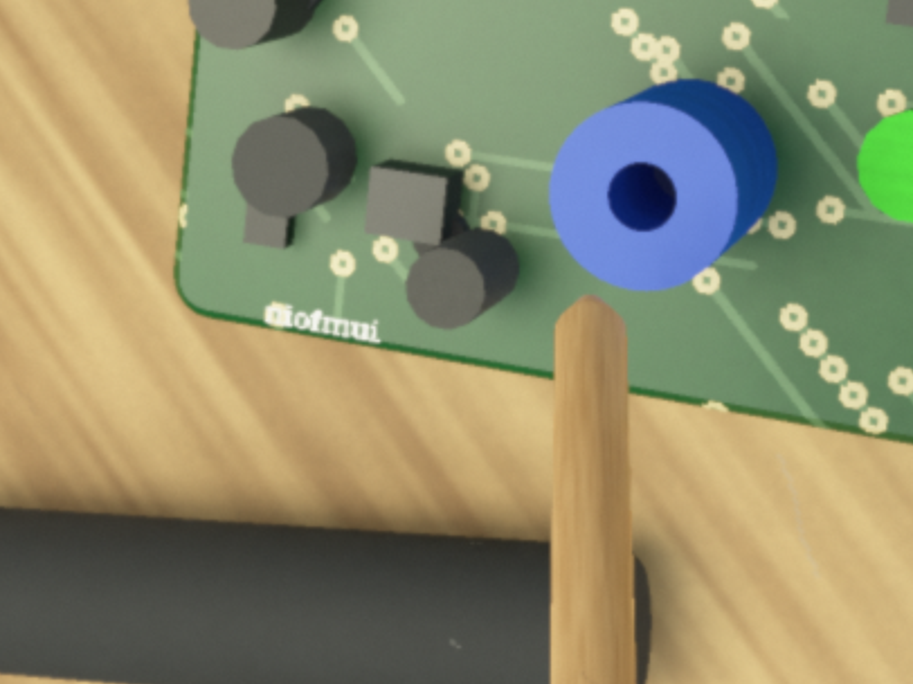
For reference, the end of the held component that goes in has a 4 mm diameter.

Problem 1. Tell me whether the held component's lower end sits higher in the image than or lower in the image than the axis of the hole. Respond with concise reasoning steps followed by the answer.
Tip at (590, 305), hole at (642, 196)
Gap along the axis ≈ 11.9 mm
Pushed straight in, it lands at (635, 270)
Its miss has a component of 74.3 px down in the image
Scale that way ≈ 16.09 px/mm
Offset = 74.3 / 16.09 = 4.6 mm
Answer: lower

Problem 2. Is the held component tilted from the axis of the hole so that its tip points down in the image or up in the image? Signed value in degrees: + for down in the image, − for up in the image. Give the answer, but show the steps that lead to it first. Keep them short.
Tip at (590, 305)
20 mm back along its center line: (592, 546)
If it were straight, that would be at (497, 378)
The difference has a component of 172.5 px down in the image
At about 19.4 px/mm, that's 172.5 / 19.4 = 8.9 mm
Its rear end leans asin(8.9 / 20) = 26° that way, so its tip points up in the image
Answer: -26

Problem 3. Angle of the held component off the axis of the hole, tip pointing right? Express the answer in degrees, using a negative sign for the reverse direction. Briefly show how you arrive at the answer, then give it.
Tip at (590, 305)
20 mm back along its center line: (592, 546)
If it were straight, that would be at (497, 378)
The difference has a component of 83.9 px right
At about 19.39 px/mm, that's 83.9 / 19.39 = 4.3 mm
Its rear end leans asin(4.3 / 20) = 12° that way, so its tip points left
Answer: -12

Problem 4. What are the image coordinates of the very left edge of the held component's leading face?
(576, 306)

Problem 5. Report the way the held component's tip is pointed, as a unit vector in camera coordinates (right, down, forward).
[0.10, -0.54, 0.83]

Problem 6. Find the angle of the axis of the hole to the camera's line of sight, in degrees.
15°

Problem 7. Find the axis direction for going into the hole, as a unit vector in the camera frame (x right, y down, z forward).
[0.34, -0.11, 0.93]

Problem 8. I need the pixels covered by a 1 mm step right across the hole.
16.1

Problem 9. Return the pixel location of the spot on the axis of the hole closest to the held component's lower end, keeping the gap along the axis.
(597, 226)
